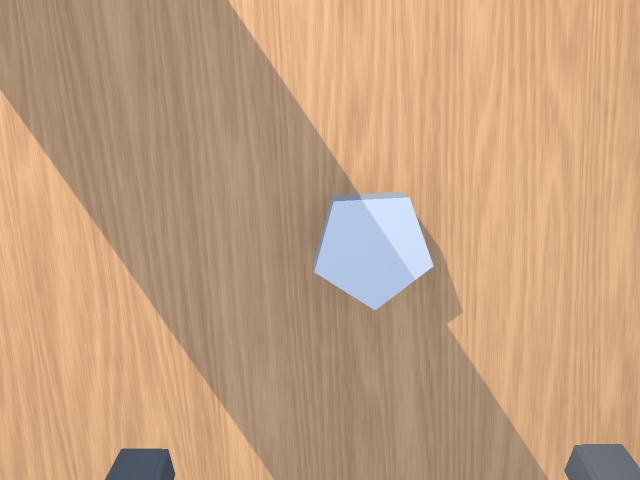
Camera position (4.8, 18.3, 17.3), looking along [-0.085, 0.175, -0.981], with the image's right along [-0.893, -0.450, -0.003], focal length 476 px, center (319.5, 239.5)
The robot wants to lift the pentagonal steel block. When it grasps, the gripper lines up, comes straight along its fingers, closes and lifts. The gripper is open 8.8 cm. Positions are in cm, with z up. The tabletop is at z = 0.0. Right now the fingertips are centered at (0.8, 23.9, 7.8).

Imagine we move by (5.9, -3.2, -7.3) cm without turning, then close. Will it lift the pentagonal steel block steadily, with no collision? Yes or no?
No

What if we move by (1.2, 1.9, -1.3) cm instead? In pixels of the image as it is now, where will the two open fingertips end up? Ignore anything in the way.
(113, 469) and (461, 465)

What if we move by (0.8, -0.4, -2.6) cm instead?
(179, 375) and (501, 372)
